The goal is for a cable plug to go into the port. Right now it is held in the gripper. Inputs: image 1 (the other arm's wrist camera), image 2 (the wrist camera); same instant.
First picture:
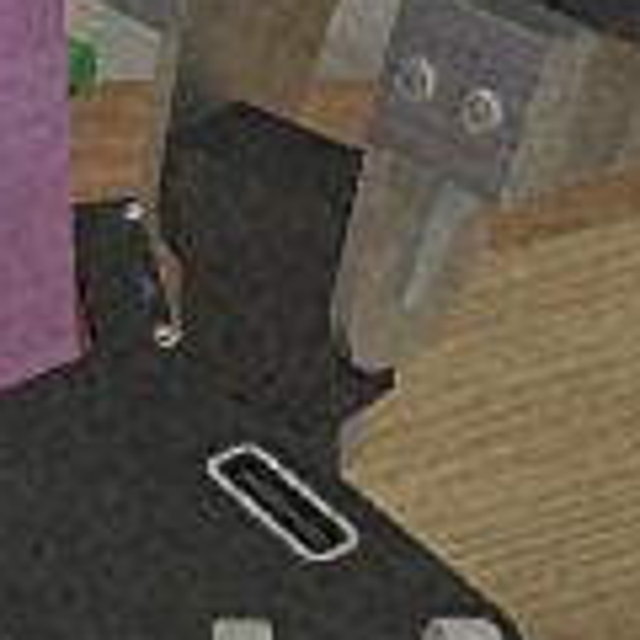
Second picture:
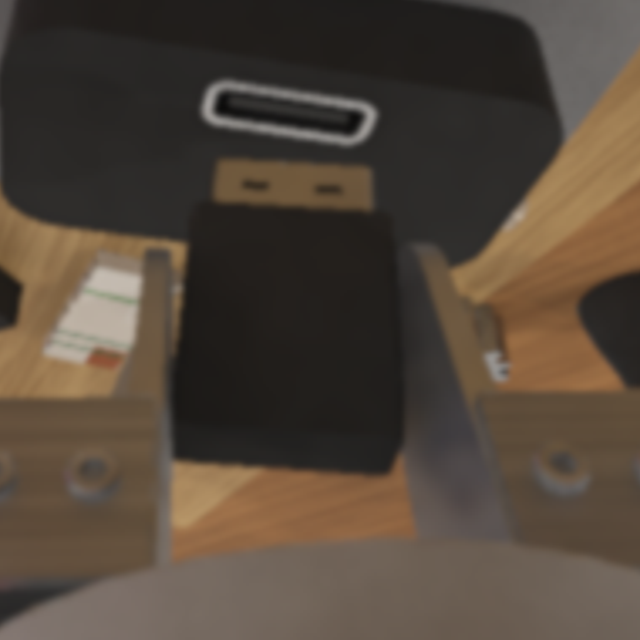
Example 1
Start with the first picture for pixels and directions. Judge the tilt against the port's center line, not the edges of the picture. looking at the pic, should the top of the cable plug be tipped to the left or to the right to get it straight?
right
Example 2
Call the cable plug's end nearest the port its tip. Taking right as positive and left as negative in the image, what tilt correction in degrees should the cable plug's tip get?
-2°
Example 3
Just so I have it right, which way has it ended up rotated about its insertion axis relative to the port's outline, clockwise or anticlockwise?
Anticlockwise
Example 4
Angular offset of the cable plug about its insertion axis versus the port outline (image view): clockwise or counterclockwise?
counterclockwise
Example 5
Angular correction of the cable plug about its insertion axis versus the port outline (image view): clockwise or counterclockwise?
clockwise
